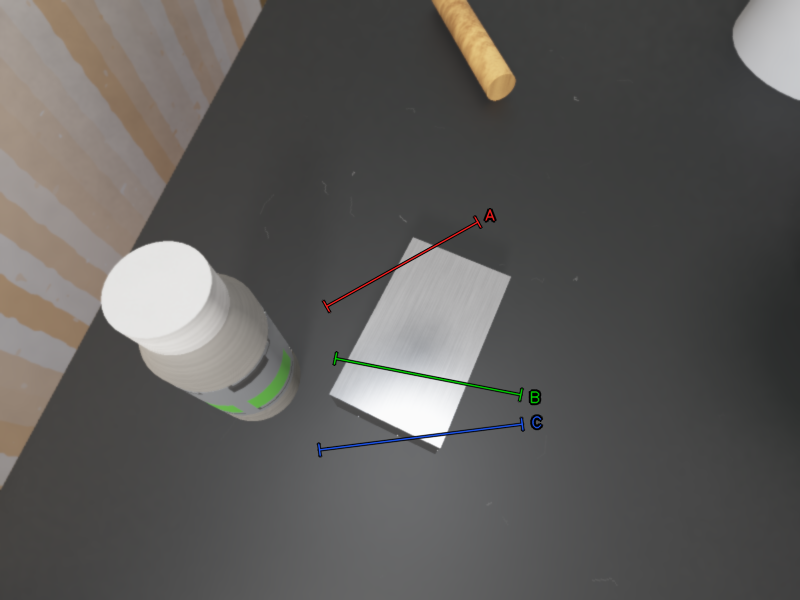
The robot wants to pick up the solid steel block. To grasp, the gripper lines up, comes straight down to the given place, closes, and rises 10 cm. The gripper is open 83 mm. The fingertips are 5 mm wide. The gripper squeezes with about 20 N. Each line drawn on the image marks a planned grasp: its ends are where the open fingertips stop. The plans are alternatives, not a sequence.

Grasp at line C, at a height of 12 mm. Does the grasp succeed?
No

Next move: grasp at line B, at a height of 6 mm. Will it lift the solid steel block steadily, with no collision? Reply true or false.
false
